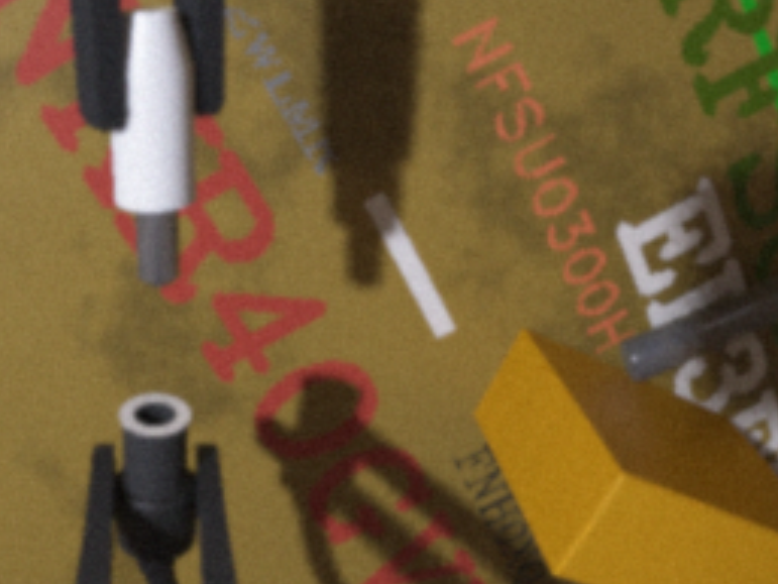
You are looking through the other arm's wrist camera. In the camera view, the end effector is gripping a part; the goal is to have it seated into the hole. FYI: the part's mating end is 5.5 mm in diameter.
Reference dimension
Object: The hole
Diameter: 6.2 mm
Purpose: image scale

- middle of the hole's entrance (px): (155, 414)
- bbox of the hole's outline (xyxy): [133, 402, 176, 427]
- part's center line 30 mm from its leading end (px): (149, 48)
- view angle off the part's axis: 68°
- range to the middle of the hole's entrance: 14.4 cm
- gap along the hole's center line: 22.9 mm
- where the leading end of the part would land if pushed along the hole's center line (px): (160, 425)
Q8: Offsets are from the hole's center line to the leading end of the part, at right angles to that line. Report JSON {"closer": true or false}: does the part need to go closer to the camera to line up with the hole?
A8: {"closer": false}
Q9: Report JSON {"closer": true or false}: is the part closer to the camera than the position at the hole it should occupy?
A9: {"closer": true}
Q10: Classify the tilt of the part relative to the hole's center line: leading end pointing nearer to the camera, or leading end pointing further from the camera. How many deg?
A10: nearer, 7°
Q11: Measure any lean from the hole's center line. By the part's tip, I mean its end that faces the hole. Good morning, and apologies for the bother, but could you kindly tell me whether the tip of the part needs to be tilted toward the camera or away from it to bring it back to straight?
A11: Away
